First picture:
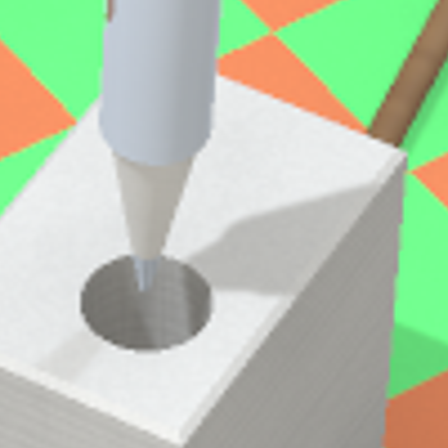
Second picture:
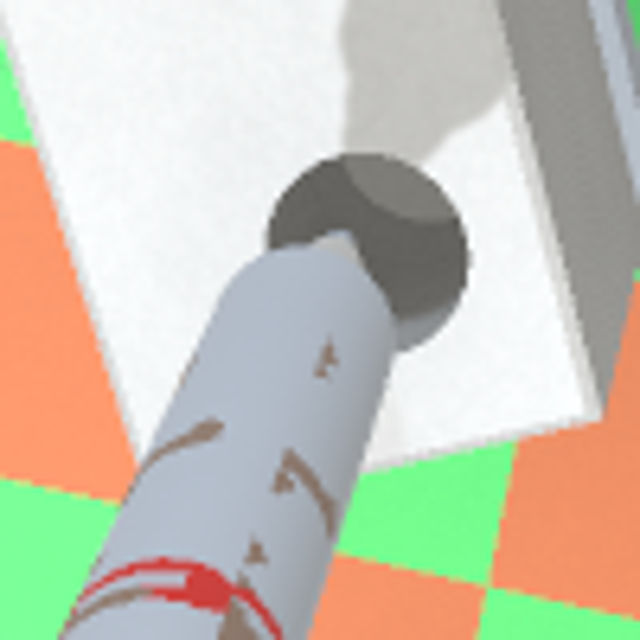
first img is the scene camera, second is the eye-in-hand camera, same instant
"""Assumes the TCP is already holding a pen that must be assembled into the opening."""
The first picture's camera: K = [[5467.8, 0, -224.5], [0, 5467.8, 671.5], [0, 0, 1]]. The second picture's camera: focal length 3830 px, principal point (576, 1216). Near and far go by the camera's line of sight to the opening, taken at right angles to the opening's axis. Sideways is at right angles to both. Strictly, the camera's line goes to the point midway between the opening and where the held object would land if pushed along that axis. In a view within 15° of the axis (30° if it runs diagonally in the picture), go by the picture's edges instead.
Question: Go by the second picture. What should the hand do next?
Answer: Move the pen 2 mm to the right. Then guide it straight in.
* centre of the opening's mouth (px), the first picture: (146, 302)
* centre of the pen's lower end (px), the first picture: (144, 287)
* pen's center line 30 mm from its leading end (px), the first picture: (159, 66)
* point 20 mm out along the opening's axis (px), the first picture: (151, 154)
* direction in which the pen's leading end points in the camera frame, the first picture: [0.01, 0.62, 0.79]
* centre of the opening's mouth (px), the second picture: (366, 256)
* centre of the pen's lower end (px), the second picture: (343, 237)
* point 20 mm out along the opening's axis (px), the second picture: (324, 347)
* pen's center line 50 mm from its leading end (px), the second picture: (244, 491)
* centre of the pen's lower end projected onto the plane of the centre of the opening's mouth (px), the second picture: (343, 236)
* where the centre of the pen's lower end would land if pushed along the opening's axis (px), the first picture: (144, 288)
